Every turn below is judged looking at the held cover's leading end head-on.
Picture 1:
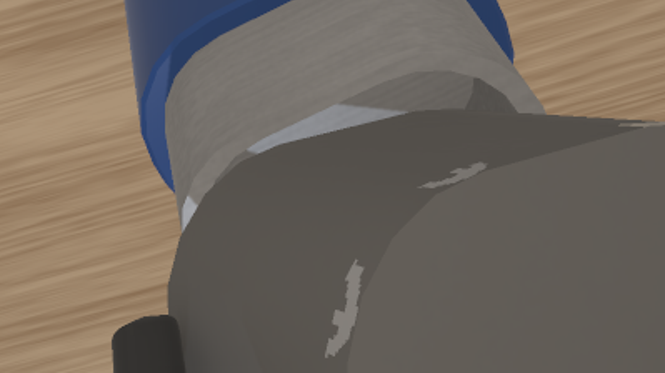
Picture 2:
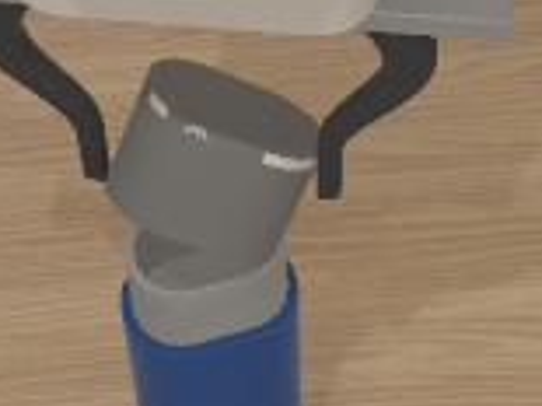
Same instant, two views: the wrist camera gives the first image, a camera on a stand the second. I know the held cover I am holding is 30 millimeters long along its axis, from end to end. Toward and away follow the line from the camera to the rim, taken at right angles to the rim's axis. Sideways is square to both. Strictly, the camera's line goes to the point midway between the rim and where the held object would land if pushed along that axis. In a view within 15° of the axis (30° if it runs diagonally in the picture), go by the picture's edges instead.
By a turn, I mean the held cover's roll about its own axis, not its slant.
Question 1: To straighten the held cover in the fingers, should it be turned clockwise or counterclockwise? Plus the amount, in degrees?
counterclockwise, 6 degrees
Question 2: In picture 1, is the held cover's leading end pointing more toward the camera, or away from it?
away
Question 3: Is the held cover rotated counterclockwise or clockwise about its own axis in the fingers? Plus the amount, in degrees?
clockwise, 6 degrees
